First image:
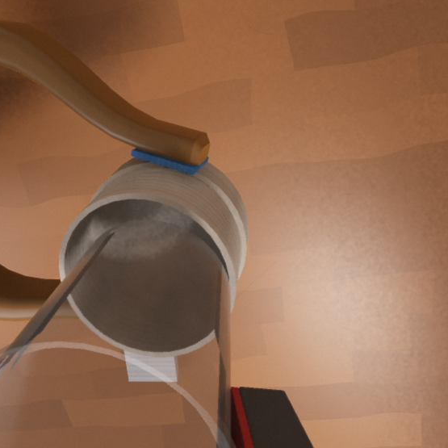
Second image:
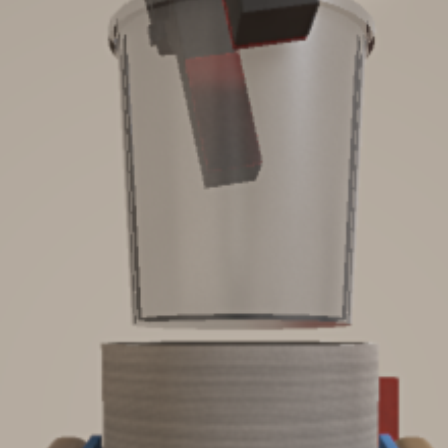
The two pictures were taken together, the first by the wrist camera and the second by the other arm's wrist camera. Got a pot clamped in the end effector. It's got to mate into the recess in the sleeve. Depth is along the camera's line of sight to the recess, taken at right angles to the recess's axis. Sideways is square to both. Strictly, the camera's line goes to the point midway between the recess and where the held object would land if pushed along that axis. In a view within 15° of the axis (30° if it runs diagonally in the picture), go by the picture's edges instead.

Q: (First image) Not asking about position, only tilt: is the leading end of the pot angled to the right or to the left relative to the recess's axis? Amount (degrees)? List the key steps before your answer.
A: Leading end at (153, 290)
30 mm back along its center line: (123, 374)
If it were straight, that would be at (117, 372)
The difference has a component of 6.0 px to the right
At about 5.13 px/mm, that's 6.0 / 5.13 = 1.2 mm
Its back end leans asin(1.2 / 30) = 2° that way, so its leading end points to the left
Answer: 2° left
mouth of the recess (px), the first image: (143, 279)
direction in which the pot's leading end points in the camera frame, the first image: [0.22, -0.28, 0.93]
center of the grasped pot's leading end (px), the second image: (241, 325)
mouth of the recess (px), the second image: (240, 342)
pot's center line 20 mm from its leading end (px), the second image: (241, 212)
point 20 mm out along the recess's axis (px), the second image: (240, 227)
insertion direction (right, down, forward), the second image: [0.00, 0.99, 0.12]
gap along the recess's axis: 3.1 mm
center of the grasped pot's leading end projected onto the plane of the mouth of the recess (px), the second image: (241, 342)
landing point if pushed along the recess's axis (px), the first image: (156, 283)
